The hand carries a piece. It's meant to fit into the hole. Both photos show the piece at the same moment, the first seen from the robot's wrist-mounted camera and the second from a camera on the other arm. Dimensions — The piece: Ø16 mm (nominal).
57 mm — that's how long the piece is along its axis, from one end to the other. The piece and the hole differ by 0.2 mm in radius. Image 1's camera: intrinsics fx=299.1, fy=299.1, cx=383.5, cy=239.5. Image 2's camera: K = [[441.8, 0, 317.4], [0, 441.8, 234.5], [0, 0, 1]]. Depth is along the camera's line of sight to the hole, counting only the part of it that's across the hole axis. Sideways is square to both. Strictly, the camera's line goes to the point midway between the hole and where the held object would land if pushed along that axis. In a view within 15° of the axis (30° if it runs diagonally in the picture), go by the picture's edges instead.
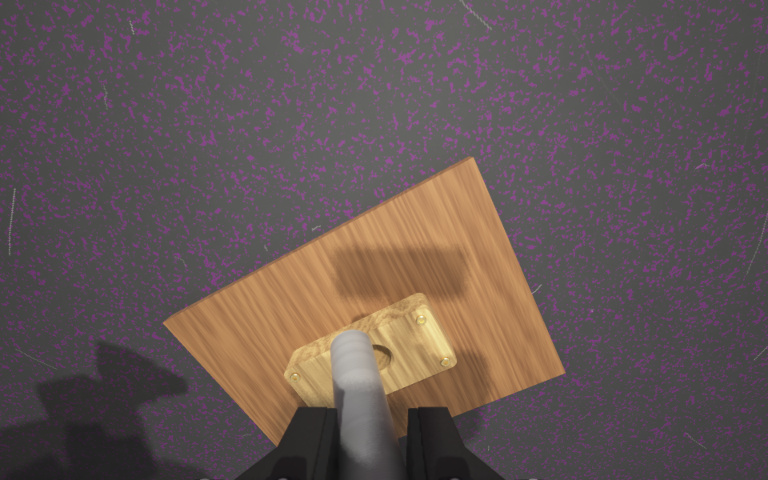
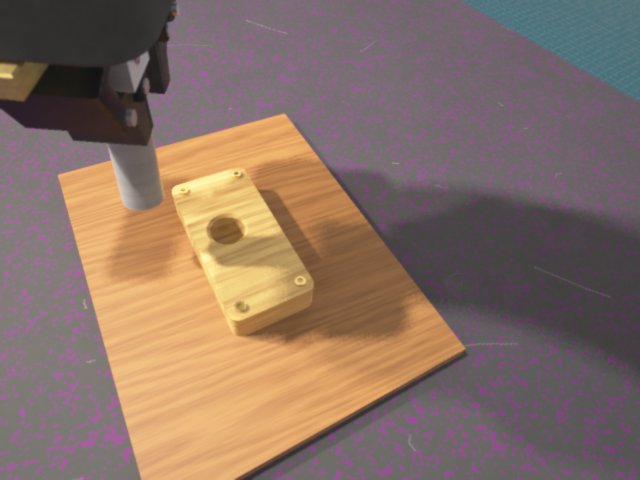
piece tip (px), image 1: [351, 347]
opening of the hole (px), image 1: [375, 360]
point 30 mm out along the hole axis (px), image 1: [373, 411]
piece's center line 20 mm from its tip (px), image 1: [358, 387]
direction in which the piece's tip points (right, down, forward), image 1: [-0.21, -0.32, 0.92]
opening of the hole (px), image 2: [227, 228]
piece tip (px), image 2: [143, 198]
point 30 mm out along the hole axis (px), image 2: [220, 183]
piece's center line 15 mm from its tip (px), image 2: [136, 166]
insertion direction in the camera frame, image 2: [-0.07, 0.61, 0.79]
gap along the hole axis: 0.0276 m
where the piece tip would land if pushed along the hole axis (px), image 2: [158, 240]
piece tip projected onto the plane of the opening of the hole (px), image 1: [357, 308]
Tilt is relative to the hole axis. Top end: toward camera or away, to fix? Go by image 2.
toward
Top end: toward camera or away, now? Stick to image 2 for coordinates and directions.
away
